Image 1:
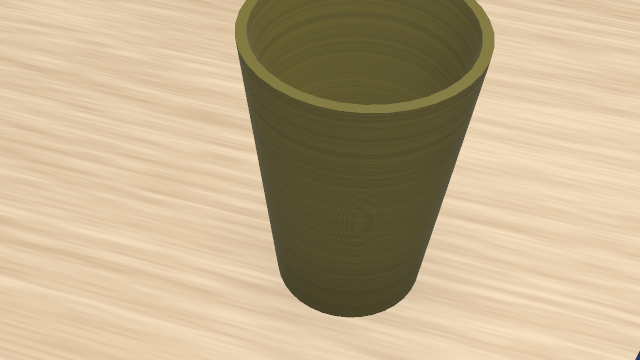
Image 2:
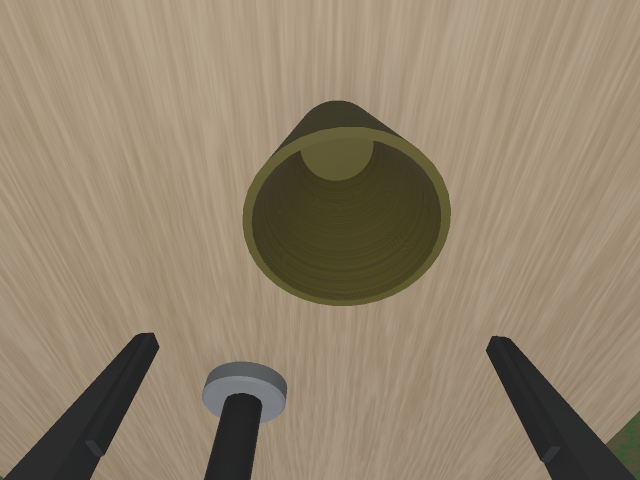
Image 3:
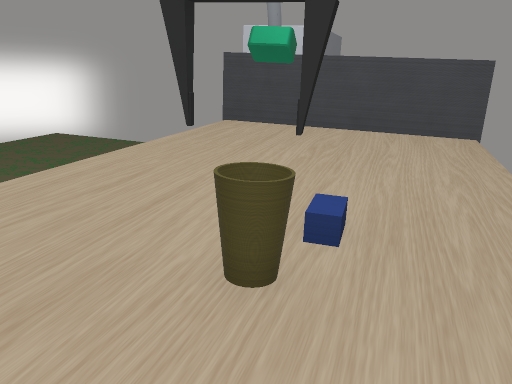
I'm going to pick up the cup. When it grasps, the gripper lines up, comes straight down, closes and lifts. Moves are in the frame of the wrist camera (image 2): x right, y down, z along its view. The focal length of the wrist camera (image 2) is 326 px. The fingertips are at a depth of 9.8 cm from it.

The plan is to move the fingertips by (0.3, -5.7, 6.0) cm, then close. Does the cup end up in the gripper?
Yes

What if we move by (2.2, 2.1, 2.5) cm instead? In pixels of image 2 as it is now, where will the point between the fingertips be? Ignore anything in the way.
(379, 375)

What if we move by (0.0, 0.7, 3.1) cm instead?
(321, 334)

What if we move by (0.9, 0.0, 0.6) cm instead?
(351, 334)

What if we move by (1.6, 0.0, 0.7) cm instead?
(372, 333)
